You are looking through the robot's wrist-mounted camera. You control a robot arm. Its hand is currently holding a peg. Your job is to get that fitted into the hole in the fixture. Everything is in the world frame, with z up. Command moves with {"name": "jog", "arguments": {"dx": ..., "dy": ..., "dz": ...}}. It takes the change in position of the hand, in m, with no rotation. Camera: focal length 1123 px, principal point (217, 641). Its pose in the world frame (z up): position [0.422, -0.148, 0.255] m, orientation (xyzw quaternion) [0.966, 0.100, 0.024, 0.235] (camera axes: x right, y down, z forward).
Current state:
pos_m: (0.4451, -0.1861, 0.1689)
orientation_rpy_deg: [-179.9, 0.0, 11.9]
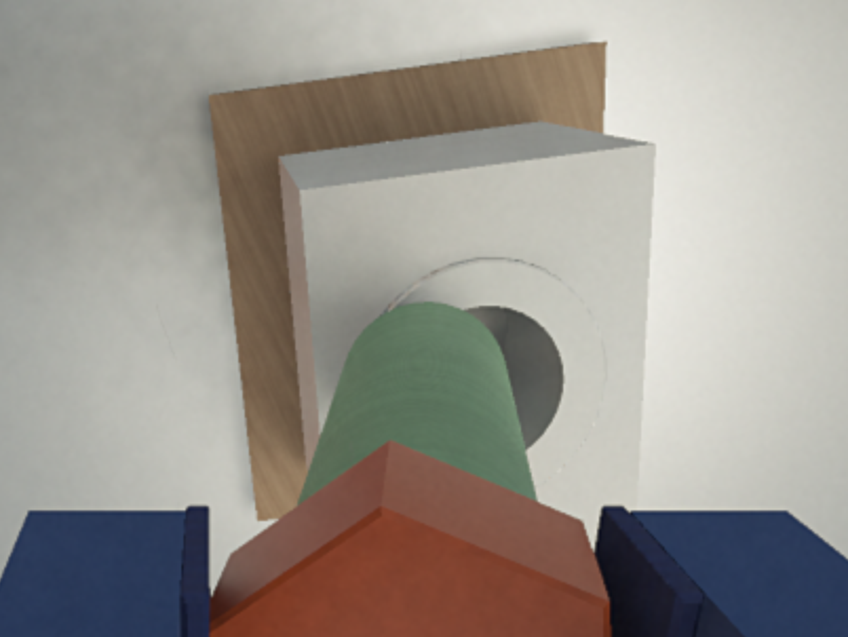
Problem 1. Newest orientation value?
[-179.9, 0.0, 11.9]

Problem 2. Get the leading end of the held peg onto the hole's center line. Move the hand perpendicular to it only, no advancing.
{"name": "jog", "arguments": {"dx": 0.0101, "dy": 0.0004, "dz": 0.0000}}
